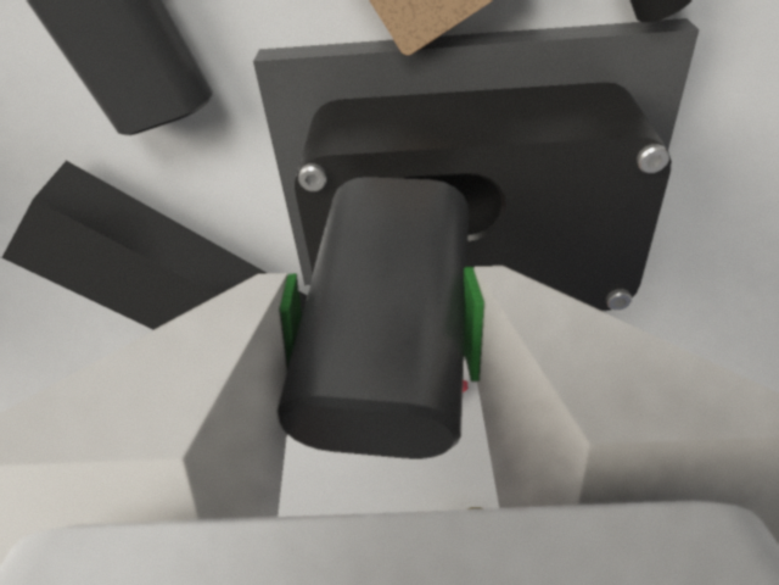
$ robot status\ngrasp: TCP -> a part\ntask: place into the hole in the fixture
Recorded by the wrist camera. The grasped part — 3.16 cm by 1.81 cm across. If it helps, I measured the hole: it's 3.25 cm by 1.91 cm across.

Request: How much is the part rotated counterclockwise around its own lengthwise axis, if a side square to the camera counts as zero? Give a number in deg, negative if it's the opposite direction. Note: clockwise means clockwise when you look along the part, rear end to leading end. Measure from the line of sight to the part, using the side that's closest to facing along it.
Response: 7

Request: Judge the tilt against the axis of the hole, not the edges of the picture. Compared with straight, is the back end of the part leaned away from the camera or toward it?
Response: Away from the camera

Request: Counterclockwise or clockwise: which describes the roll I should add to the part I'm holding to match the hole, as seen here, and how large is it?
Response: Counterclockwise, 3°.

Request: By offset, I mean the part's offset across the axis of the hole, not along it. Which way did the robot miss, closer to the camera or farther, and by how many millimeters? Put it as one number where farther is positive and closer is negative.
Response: -10.5 mm

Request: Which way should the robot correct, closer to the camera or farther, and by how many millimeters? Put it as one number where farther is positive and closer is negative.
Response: +10.5 mm
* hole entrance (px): [439, 210]
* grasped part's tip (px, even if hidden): [400, 206]
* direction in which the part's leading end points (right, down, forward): [0.11, -0.75, 0.66]
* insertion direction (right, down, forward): [0.03, -0.67, 0.75]
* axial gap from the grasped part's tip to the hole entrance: 13.7 mm
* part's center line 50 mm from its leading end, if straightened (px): [396, 371]
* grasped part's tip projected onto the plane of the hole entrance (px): [401, 176]
